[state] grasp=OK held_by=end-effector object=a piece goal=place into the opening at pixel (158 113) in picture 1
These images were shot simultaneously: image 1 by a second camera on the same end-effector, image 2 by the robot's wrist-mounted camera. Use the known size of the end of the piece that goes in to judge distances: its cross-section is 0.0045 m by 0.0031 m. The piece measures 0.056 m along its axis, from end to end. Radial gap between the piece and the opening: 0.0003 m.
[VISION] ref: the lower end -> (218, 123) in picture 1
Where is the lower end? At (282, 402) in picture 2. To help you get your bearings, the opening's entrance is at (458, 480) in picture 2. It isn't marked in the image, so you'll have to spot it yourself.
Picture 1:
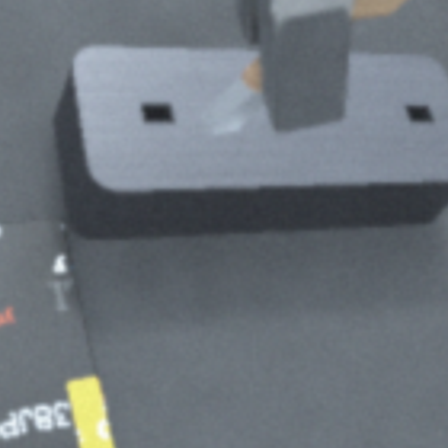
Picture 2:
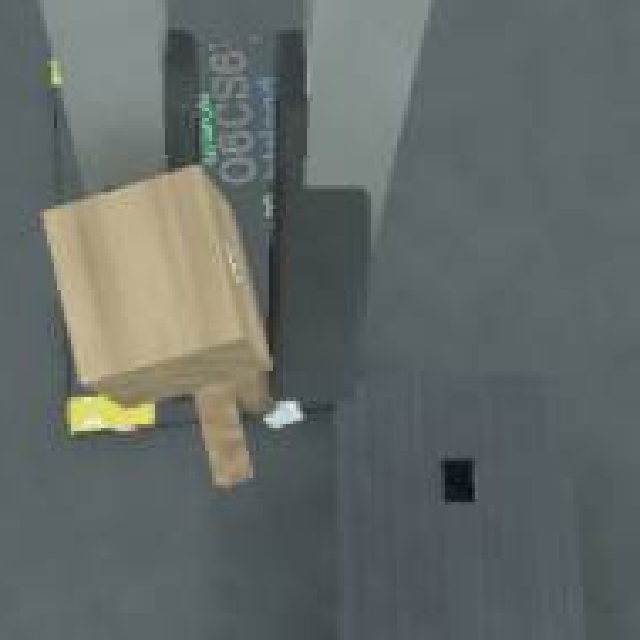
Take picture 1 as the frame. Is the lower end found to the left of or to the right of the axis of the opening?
right

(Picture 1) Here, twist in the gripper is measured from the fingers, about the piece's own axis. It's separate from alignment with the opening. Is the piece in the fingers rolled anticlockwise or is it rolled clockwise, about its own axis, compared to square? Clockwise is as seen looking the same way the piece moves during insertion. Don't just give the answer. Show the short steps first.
Across its lower end, its midline runs from (215, 113) to (222, 133)
Square in the fingers, that would run from (217, 113) to (220, 133)
So it's rolled about 14° anticlockwise
Answer: anticlockwise

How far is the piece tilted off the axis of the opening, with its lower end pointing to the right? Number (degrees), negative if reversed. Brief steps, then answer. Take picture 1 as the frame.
Lower end at (218, 123)
10 mm back along its center line: (252, 90)
If it were straight, that would be at (241, 81)
The difference has a component of 13.3 px to the right
At about 7.56 px/mm, that's 13.3 / 7.56 = 1.8 mm
Its upper end leans asin(1.8 / 10) = 10° that way, so its lower end points to the left
Answer: -10

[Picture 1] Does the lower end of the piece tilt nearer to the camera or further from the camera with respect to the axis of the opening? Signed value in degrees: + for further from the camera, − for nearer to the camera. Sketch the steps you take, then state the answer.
If it were straight, the piece would be seen about 39° from end-on
It's seen about 38° from end-on
Its upper end leans 39 - 38 = 1° nearer to the camera, so its lower end points further from the camera
Answer: 1

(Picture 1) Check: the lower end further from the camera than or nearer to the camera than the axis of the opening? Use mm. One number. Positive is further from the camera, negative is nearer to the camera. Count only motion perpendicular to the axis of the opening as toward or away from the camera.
-17.4
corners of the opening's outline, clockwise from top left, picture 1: (141, 103), (170, 103), (174, 122), (145, 122)
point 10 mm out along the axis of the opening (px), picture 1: (174, 78)
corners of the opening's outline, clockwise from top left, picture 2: (441, 459), (473, 458), (475, 501), (443, 501)
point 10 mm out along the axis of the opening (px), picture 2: (463, 458)
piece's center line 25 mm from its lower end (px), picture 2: (233, 358)
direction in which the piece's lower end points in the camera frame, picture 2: [0.20, 0.18, 0.96]
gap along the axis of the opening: 26.9 mm
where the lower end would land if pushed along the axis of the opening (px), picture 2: (293, 467)
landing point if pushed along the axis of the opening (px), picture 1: (166, 216)
